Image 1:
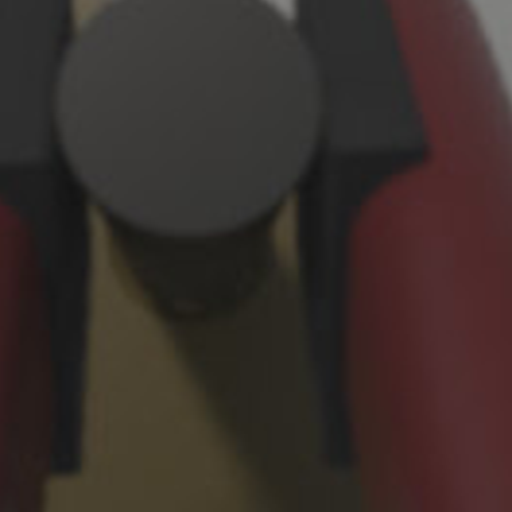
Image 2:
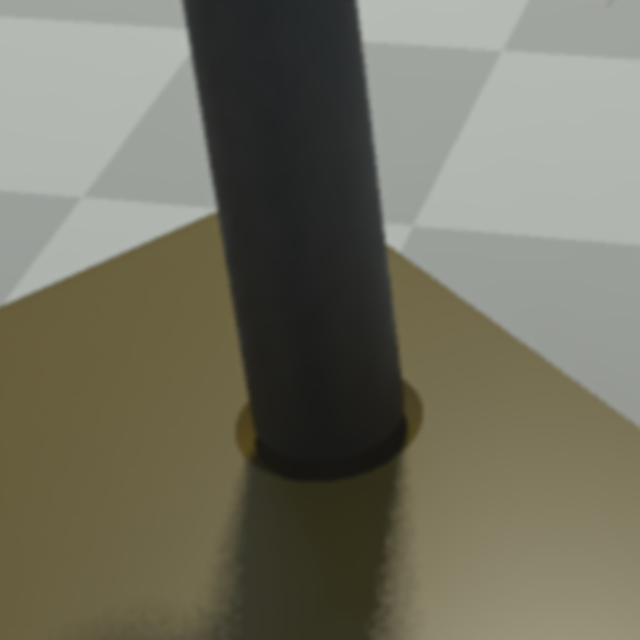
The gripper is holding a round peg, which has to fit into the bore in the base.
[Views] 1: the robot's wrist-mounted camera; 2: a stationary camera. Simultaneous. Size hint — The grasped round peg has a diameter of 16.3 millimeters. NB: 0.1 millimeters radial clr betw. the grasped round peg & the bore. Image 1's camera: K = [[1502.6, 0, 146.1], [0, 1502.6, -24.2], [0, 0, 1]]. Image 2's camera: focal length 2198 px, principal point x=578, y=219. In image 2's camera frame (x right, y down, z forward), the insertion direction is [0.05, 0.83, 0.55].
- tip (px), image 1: x=191, y=235
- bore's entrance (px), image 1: x=190, y=236
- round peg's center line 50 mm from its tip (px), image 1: x=190, y=180
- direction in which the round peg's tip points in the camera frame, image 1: [0.03, 0.26, 0.96]
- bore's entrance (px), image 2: x=329, y=420
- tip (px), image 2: x=328, y=410
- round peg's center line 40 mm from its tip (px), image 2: x=282, y=83
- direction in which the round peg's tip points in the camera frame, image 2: [0.05, 0.83, 0.56]
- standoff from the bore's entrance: 1.4 mm
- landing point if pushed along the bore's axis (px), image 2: x=330, y=420
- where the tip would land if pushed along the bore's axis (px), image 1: x=191, y=236

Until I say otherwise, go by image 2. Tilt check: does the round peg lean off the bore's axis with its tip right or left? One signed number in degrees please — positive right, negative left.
0

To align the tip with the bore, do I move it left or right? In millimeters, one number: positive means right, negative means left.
-0.1

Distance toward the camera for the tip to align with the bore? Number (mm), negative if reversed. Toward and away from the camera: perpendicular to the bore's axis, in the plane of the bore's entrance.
0.0
